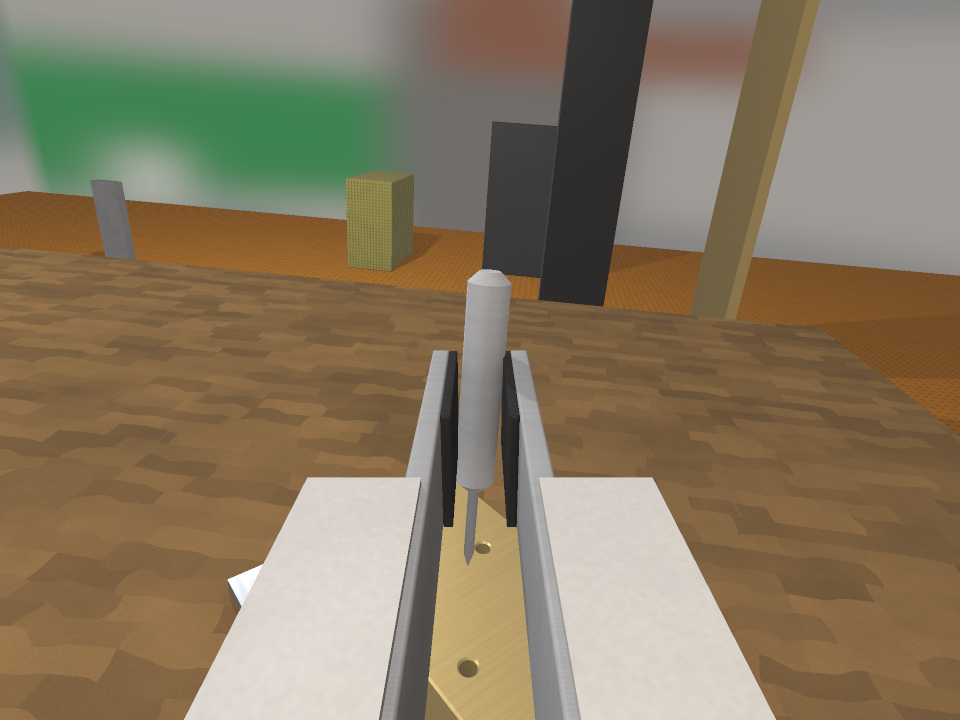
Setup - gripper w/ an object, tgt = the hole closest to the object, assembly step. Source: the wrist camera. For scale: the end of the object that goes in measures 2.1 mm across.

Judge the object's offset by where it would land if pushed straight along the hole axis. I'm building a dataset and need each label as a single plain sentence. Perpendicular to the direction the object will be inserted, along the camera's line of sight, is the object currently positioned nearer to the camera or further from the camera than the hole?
It is positioned further from the camera.
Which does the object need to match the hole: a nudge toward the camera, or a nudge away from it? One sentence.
It needs a nudge toward the camera.
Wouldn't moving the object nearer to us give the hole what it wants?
Yes
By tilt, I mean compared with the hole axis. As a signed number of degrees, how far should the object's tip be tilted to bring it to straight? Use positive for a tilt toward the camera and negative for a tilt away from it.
-5.7°
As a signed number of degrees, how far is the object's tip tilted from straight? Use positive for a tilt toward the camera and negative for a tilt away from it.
+5.7°
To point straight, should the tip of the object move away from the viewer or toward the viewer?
away
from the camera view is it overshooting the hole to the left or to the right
to the left
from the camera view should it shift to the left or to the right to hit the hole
to the right
